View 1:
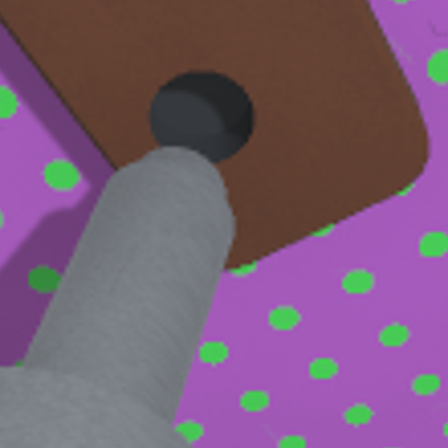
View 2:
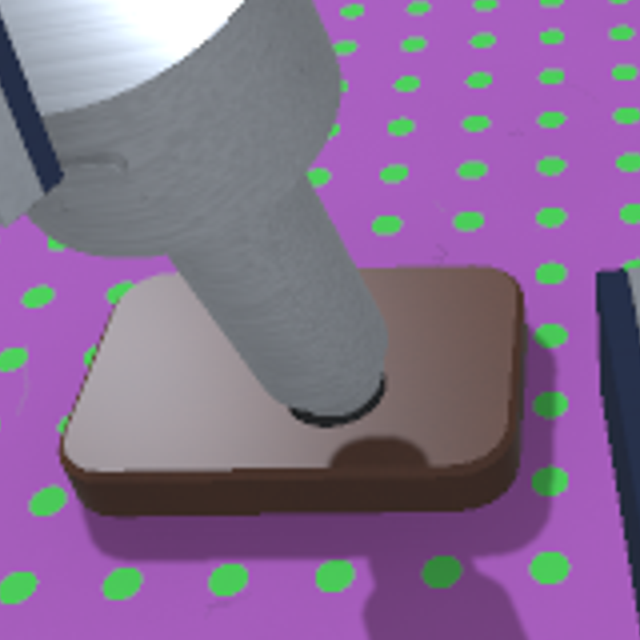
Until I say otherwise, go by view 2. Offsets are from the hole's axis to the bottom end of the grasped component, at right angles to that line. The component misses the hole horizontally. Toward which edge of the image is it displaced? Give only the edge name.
right
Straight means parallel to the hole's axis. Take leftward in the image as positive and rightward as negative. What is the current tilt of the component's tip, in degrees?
-10°
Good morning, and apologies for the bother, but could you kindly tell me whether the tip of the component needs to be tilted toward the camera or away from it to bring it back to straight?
Toward
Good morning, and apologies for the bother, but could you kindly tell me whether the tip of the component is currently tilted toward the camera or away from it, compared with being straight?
Away
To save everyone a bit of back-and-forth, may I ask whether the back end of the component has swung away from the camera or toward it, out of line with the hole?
Toward
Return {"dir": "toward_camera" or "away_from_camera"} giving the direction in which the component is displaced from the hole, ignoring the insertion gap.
{"dir": "toward_camera"}
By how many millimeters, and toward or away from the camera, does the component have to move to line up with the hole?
5.3 mm away from the camera.
